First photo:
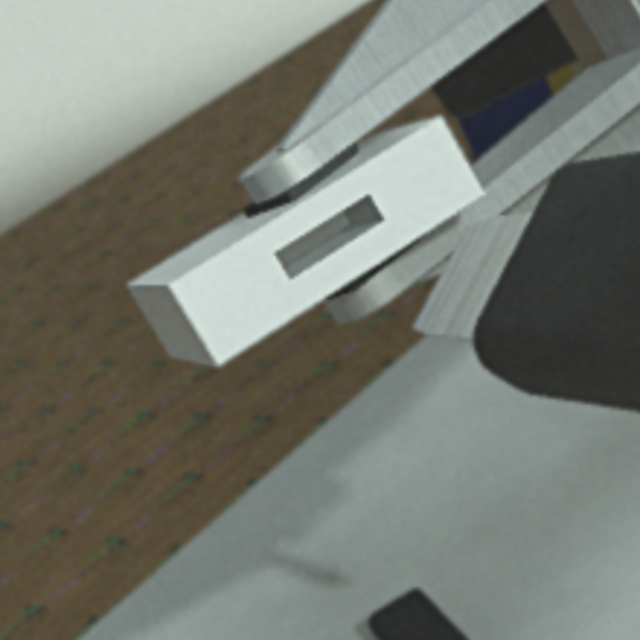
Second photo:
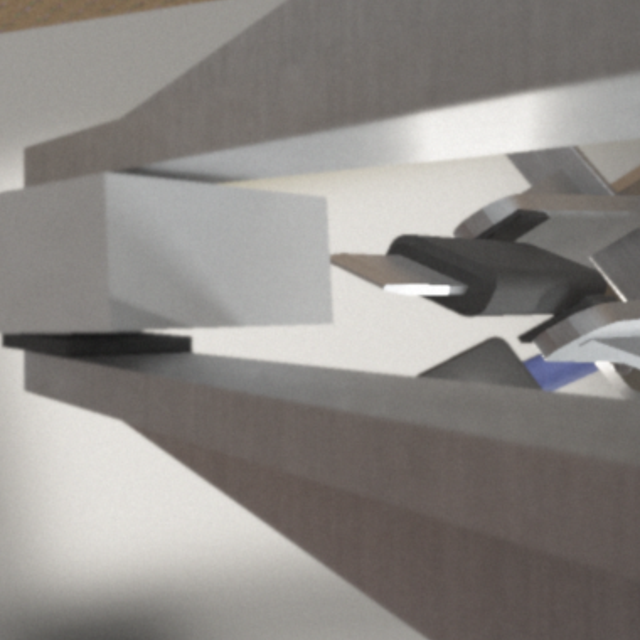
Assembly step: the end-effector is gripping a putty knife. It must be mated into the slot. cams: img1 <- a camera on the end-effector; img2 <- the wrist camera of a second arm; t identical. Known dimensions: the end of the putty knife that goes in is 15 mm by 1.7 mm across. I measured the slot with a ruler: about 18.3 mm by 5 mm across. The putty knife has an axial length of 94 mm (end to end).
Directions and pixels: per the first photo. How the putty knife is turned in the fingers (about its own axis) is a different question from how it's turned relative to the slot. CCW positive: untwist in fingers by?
+30°

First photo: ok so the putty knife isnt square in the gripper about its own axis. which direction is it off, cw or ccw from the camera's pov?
cw

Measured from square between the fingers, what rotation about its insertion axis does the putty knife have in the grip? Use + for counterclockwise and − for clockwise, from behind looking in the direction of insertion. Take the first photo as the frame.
-30°

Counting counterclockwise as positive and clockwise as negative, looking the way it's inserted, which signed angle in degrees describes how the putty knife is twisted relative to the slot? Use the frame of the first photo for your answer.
29°

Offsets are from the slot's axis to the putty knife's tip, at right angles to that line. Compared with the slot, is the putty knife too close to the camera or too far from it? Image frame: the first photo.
Too close

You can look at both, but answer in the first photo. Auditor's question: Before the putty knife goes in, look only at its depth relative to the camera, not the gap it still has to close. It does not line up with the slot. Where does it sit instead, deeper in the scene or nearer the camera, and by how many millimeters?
Nearer the camera, 7 mm

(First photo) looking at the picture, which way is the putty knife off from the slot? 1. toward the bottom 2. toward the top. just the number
1

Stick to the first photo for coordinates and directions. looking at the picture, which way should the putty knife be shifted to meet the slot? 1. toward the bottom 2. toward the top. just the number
2

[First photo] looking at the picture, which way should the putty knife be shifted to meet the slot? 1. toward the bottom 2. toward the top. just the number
2
